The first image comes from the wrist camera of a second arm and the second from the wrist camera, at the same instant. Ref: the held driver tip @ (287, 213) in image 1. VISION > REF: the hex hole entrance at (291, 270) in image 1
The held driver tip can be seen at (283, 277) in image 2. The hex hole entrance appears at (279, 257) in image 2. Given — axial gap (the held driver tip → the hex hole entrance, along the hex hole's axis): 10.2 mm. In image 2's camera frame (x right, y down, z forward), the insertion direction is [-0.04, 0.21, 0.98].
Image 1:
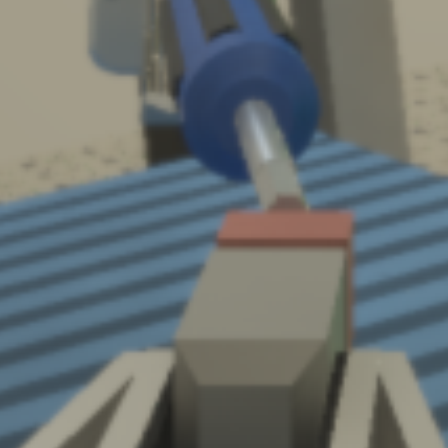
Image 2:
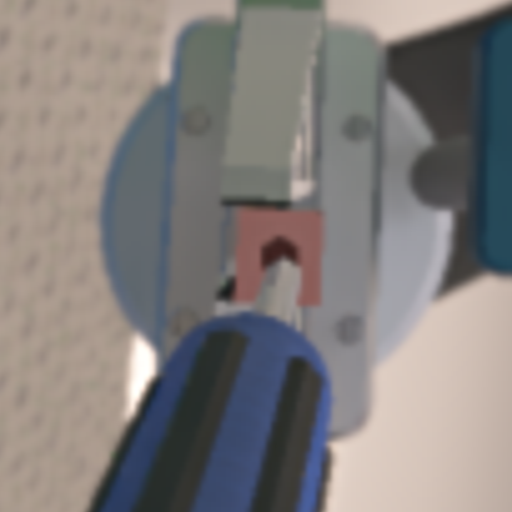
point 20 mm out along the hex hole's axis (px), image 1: (317, 179)
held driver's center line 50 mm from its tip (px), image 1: (241, 83)
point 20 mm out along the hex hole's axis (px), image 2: (277, 266)
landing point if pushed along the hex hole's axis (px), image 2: (284, 272)
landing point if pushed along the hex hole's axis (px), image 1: (271, 262)

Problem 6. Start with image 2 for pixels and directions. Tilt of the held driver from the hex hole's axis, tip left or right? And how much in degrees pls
right, 4.2°

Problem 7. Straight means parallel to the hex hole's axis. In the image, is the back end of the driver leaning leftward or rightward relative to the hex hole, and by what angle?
Leftward, 4.2°

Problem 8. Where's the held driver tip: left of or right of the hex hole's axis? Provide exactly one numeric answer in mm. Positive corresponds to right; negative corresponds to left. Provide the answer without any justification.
+0.6

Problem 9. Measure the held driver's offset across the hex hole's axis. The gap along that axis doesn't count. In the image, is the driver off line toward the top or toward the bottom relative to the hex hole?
Toward the bottom

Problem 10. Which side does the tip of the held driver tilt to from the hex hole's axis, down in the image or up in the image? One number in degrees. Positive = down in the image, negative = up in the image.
-12.5

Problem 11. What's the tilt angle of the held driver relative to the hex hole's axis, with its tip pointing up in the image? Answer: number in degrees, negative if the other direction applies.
+12.5

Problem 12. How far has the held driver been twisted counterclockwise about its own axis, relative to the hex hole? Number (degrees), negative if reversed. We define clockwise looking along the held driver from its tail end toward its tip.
+2.4

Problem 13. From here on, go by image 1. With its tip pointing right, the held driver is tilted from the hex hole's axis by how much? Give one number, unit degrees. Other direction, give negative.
+11.0

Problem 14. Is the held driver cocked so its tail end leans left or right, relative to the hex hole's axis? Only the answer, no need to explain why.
left
